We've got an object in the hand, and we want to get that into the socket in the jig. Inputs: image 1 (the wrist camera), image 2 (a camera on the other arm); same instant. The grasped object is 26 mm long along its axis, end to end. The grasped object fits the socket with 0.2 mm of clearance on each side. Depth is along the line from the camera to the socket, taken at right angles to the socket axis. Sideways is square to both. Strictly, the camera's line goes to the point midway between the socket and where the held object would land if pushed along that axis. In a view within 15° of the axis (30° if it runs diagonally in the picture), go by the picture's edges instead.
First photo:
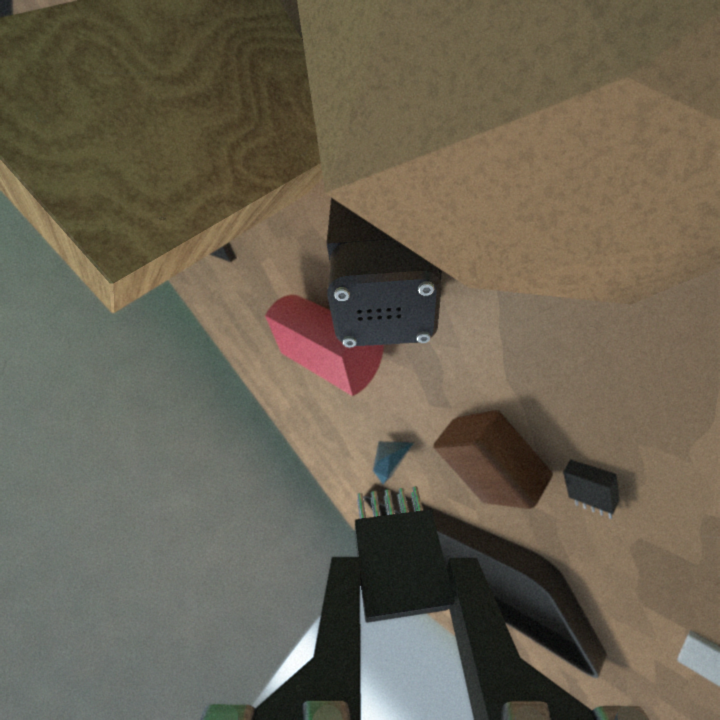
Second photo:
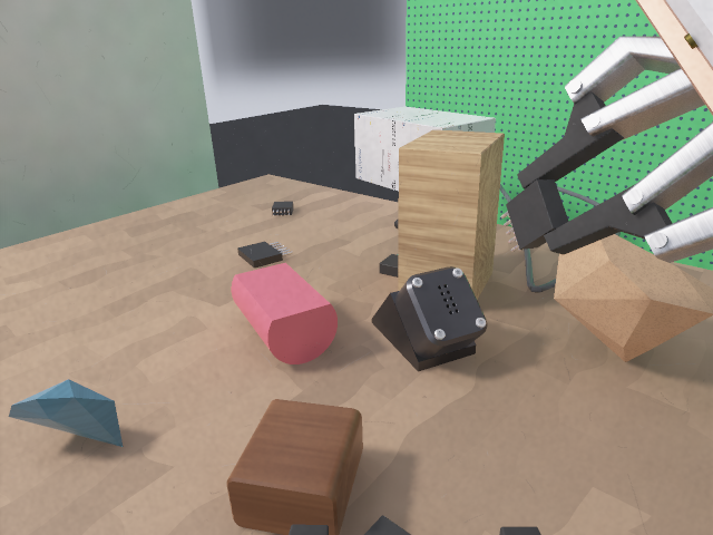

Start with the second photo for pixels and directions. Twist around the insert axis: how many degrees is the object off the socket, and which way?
6°, clockwise
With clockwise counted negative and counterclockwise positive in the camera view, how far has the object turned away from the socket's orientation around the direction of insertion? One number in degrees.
-6°
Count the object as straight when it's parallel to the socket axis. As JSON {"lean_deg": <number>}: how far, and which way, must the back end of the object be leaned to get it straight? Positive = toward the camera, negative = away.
{"lean_deg": -3}
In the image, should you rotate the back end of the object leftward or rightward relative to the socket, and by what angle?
Leftward, 7°
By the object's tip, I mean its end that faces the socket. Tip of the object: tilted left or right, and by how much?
Left by 7°
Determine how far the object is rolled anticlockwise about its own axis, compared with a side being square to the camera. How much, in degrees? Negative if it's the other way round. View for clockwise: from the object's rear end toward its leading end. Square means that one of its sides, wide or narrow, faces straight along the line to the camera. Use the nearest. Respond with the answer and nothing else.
-25
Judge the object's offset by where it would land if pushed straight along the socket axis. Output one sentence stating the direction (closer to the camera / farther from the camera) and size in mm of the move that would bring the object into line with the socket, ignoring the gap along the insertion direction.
Move it 1.0 mm farther from the camera.
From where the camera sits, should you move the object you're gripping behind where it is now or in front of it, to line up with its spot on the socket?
Behind
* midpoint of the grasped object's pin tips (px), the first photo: (387, 493)
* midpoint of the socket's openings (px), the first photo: (379, 314)
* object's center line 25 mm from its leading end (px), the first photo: (407, 607)
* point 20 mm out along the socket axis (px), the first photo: (381, 357)
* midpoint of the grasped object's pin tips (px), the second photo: (511, 233)
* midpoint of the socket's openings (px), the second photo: (448, 299)
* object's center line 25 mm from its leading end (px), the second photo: (551, 204)
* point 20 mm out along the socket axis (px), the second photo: (465, 281)
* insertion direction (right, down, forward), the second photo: [-0.24, 0.46, 0.86]
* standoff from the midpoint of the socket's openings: 64.5 mm
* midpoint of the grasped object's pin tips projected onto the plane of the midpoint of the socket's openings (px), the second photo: (446, 299)
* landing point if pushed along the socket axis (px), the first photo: (379, 316)
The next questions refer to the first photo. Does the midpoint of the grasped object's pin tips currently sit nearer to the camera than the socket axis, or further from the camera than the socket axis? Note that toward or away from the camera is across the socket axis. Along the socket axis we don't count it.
further
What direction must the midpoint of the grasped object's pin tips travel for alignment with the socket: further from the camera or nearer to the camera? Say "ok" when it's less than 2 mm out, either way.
ok
